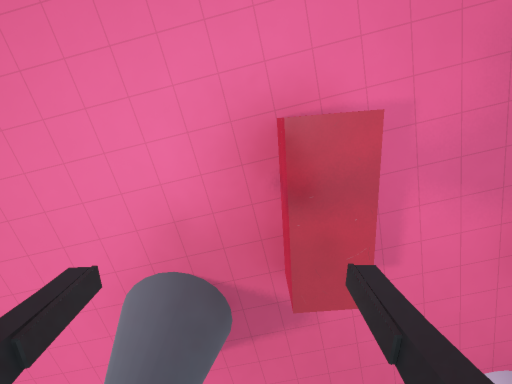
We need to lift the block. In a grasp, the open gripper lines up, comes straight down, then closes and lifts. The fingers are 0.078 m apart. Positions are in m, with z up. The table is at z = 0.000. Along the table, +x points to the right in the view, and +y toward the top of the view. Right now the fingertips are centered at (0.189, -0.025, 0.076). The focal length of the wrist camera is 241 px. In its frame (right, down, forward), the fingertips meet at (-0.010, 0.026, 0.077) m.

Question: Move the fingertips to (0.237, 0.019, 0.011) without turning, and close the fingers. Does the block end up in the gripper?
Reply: Yes
